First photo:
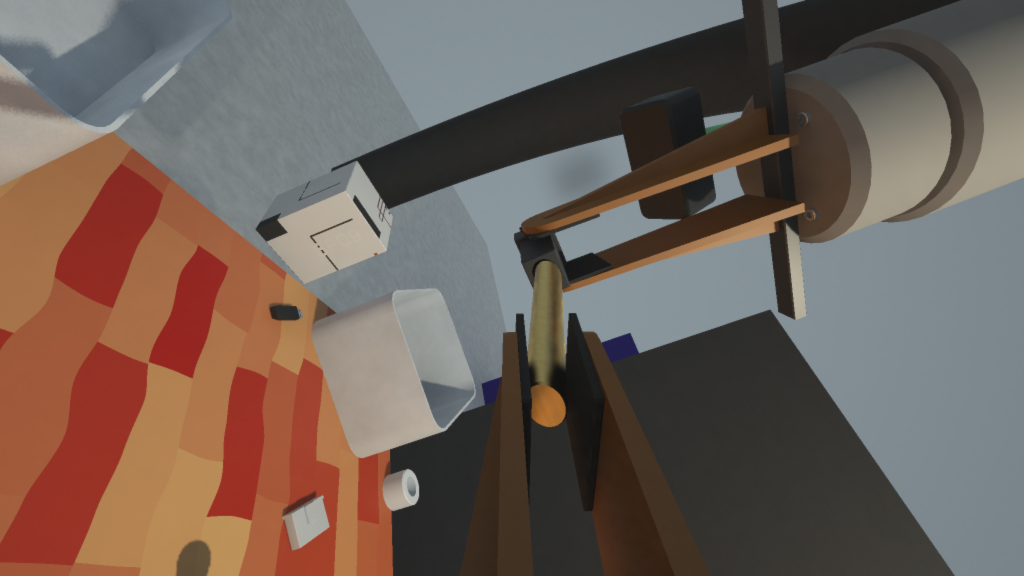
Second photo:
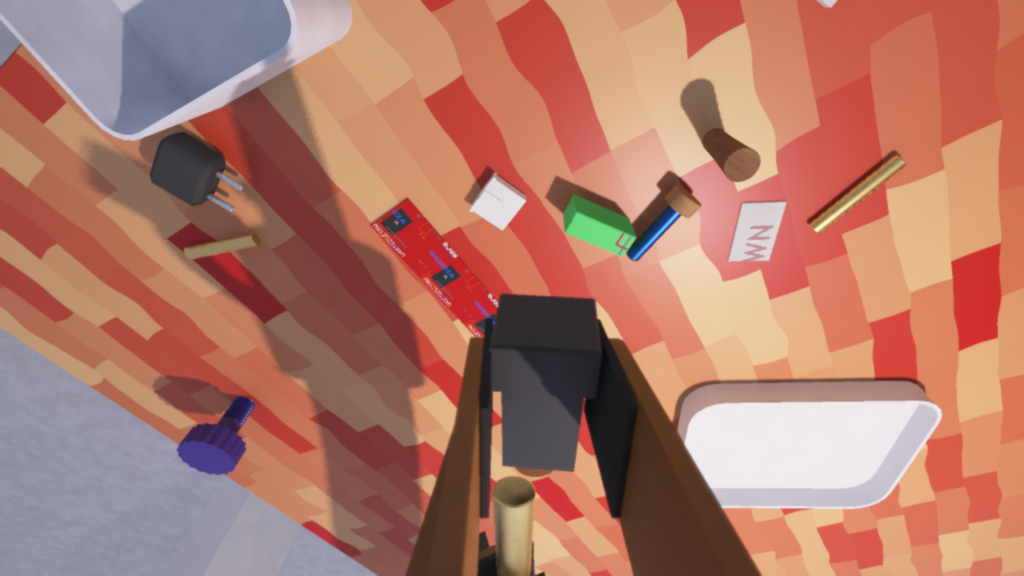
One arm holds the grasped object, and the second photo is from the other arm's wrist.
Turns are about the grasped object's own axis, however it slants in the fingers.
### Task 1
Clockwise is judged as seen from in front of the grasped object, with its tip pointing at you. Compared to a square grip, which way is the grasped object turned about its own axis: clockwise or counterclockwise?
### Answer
Clockwise
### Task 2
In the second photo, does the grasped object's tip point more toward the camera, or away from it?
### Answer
Toward
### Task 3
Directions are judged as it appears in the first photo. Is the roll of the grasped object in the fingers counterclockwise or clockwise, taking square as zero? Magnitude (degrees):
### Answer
21° counterclockwise
